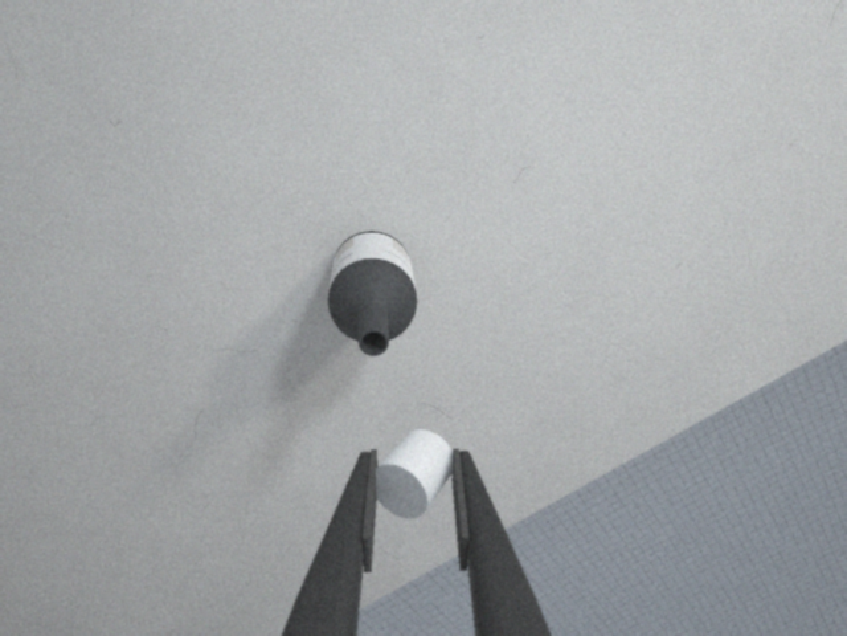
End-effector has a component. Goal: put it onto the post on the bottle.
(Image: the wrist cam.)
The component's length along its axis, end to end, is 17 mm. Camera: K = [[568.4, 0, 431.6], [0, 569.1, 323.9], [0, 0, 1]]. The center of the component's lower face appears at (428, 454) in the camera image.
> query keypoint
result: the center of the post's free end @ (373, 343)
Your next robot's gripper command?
Swing the component's tail end 32° right and 3° away from the camera, pivoting on its leading end. Shift the component 13.8 mm left and 12.6 mm towards the camera. Then guide it straight on.
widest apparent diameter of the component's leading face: 60 px
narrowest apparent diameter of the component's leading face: 43 px
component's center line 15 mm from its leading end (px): (402, 486)
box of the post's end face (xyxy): [358, 329, 389, 356]
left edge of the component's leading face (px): (402, 448)
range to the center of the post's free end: 19.9 cm
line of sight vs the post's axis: 27°
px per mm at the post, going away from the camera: 2.6
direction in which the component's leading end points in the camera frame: [0.44, -0.37, 0.82]
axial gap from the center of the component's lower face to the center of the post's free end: 47.7 mm
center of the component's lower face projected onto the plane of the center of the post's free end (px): (415, 370)
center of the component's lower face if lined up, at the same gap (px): (375, 423)
